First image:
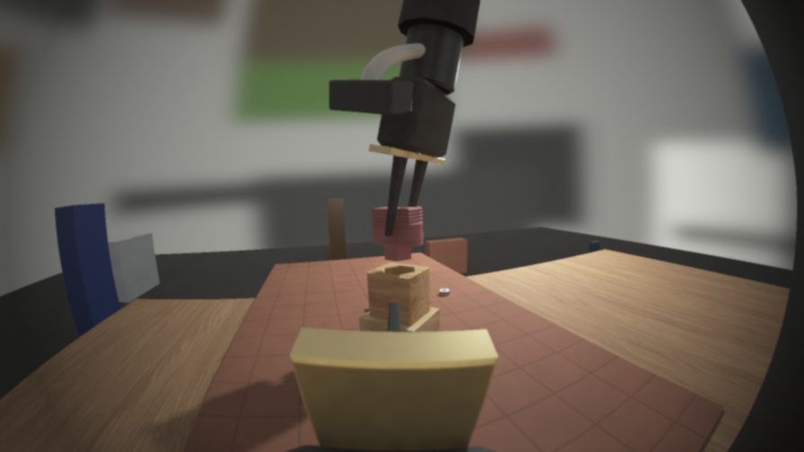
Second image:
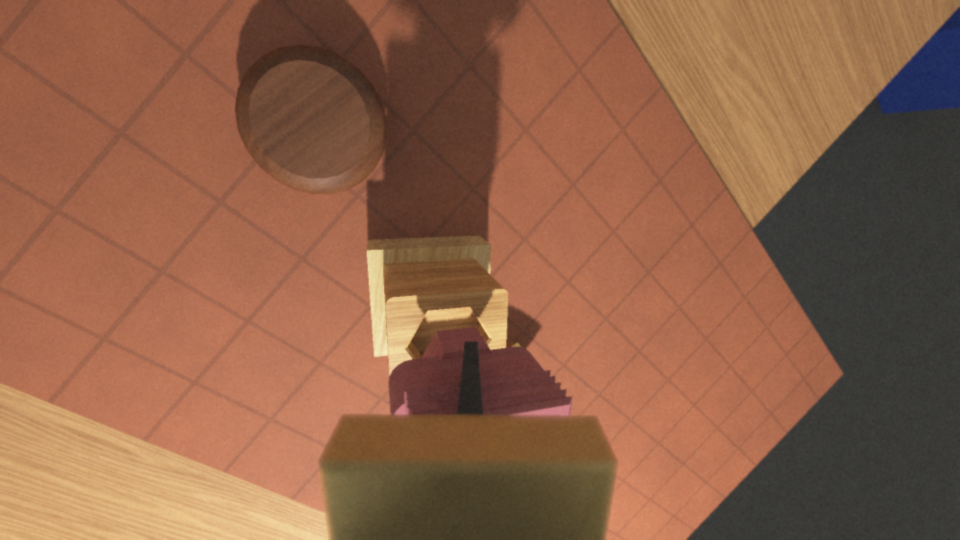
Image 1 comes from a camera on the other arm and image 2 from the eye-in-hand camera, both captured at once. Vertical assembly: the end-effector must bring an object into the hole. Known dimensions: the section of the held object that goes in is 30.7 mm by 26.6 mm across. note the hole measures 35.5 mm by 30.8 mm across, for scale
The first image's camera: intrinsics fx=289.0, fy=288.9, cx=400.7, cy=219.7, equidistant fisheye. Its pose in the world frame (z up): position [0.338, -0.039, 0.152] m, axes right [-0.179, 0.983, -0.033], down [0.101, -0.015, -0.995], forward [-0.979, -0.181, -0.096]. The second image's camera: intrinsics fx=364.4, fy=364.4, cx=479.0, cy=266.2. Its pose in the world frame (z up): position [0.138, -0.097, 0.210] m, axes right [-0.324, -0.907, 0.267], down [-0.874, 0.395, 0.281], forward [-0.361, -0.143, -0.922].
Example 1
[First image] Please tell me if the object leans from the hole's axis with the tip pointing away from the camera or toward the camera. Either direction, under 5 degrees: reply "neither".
neither
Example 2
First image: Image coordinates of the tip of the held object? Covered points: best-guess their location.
[398, 258]
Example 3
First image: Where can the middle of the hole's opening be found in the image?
[398, 269]
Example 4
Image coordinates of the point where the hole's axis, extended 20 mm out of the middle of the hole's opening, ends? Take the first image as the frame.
[398, 250]
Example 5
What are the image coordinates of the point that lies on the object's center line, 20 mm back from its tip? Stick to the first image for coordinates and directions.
[397, 238]
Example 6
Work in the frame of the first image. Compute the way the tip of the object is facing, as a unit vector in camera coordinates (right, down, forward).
[0.03, 0.99, 0.10]
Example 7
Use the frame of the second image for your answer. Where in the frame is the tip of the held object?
[455, 358]
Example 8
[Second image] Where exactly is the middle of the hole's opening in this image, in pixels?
[449, 343]
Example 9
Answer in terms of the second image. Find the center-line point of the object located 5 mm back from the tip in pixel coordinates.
[458, 364]
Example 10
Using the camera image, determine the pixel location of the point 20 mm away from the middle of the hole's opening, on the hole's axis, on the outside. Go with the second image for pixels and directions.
[460, 368]
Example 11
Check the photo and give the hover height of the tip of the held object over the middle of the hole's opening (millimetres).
12
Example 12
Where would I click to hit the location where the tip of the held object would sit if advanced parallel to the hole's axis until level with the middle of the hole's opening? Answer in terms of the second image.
[449, 343]
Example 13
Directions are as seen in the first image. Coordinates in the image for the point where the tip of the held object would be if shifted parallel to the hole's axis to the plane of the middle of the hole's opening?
[398, 269]
